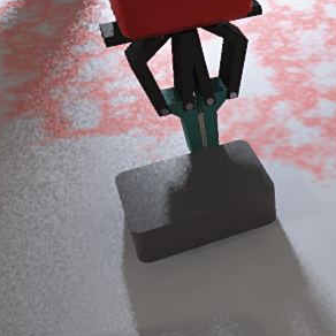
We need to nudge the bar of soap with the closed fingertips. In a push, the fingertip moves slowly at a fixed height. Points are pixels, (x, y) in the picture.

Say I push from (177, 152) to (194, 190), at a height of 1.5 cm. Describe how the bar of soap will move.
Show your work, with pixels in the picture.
In the picture, it goes mostly down.
The center of mass is at (196, 197).
The push's line passes through the center of mass.
Pushing down, through the center of mass, slides it with almost no turn.
Answer: It slides along with almost no turn.
